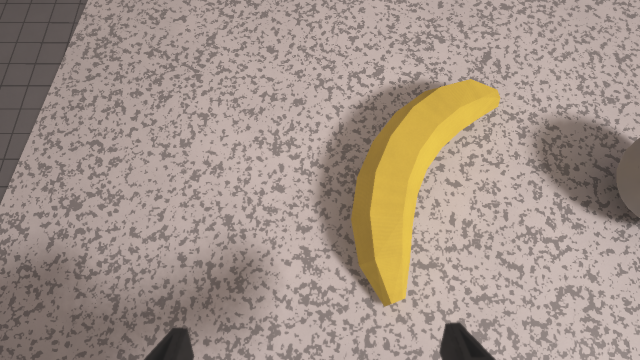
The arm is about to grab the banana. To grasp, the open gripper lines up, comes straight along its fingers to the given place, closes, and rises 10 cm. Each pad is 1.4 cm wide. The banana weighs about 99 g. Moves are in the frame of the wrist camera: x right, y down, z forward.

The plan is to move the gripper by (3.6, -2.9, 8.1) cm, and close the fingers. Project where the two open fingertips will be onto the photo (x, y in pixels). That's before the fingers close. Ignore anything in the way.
(304, 227) and (459, 225)

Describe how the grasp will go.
It's held firmly, and lifts cleanly.

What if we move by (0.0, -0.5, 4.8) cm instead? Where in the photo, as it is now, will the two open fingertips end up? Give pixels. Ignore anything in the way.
(225, 287) and (409, 284)

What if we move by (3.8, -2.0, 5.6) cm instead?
(307, 253) and (483, 250)

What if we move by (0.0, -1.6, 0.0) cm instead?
(191, 294) and (441, 289)

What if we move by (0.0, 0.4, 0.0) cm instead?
(191, 352) and (441, 347)

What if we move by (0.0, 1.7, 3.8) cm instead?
(219, 343) and (414, 339)

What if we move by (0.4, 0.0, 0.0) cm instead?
(202, 342) and (453, 337)
